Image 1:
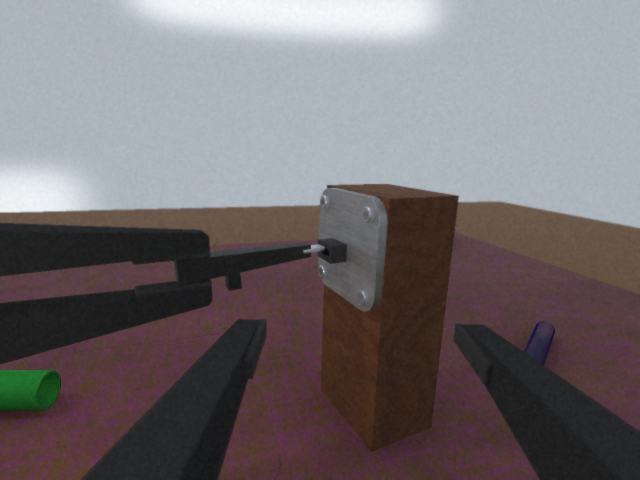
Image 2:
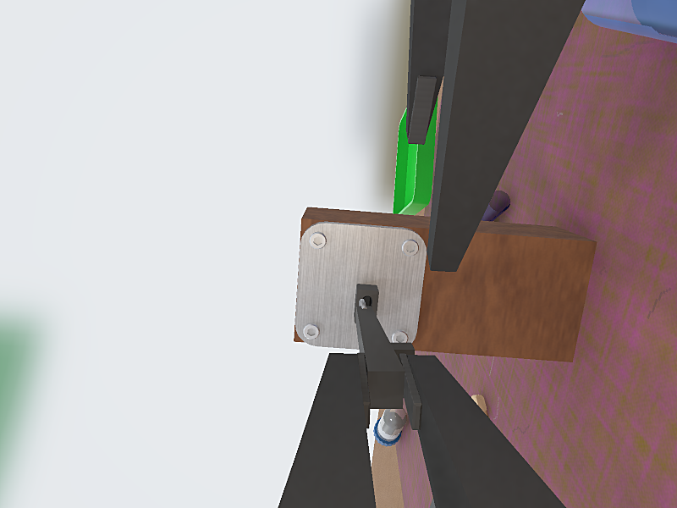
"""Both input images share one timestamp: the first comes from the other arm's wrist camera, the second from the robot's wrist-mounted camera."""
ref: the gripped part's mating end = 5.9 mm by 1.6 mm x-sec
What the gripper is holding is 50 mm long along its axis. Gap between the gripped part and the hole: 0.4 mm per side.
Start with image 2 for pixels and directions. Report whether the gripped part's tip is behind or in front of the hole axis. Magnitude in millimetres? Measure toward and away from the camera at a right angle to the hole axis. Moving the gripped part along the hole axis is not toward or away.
in front, 0.6 mm

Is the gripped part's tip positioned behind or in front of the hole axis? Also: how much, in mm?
in front, 0.6 mm

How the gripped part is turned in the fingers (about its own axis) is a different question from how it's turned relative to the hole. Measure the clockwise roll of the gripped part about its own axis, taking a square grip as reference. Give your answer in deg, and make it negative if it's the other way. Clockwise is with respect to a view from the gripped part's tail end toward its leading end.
0
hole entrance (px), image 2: [366, 307]
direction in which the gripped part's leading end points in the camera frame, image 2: [-0.05, -0.23, 0.97]

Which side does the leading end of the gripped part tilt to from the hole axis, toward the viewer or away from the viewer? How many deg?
toward, 1°
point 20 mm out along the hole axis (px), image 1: [272, 257]
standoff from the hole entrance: 1.3 mm
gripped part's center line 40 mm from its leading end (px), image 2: [379, 368]
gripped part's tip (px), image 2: [361, 307]
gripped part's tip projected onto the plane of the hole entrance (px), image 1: [324, 247]
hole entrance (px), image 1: [324, 251]
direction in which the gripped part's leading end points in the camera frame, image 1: [0.89, -0.14, 0.44]
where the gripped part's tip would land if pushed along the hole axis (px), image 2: [361, 306]

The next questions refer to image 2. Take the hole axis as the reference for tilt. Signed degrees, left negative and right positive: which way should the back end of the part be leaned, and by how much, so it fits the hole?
-3°

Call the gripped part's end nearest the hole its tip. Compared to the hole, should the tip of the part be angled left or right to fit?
Right.

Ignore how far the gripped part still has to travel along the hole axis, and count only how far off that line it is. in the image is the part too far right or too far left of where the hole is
too far left
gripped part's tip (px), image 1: [321, 247]

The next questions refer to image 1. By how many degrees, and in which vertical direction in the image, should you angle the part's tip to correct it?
3° down

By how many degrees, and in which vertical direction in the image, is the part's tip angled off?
3° up
